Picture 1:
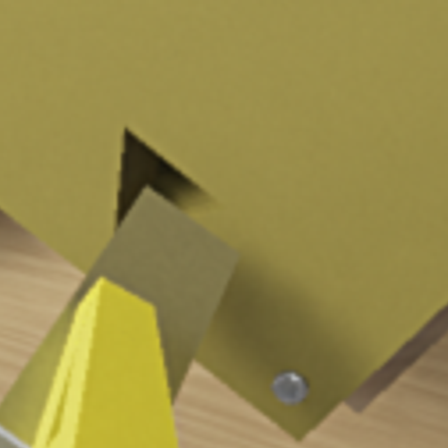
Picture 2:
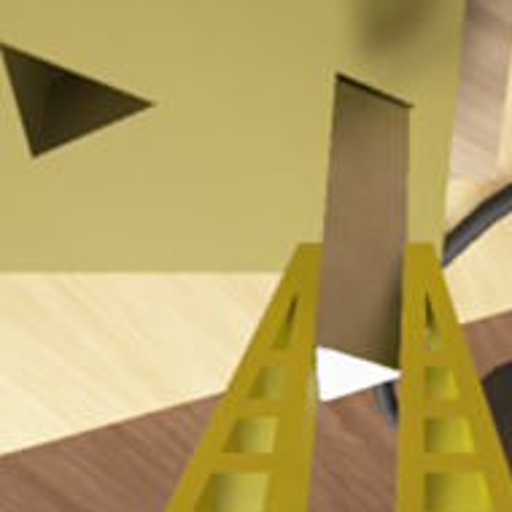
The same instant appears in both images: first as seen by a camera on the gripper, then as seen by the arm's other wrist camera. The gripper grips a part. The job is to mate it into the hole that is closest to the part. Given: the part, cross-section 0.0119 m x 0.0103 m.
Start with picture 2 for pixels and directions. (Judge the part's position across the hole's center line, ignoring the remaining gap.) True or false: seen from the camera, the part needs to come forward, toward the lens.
False
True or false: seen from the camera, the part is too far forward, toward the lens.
True
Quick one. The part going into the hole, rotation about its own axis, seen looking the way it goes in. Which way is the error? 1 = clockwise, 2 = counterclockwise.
2
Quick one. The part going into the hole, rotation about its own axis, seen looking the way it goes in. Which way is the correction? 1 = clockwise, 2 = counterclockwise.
1
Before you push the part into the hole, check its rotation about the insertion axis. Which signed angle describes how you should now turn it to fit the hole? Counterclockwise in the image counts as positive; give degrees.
-3°
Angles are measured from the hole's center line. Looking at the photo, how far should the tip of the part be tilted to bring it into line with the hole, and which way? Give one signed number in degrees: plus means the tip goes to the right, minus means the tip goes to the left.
-2°
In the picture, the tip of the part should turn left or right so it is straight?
left
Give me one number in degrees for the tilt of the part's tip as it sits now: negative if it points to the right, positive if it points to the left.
-2°
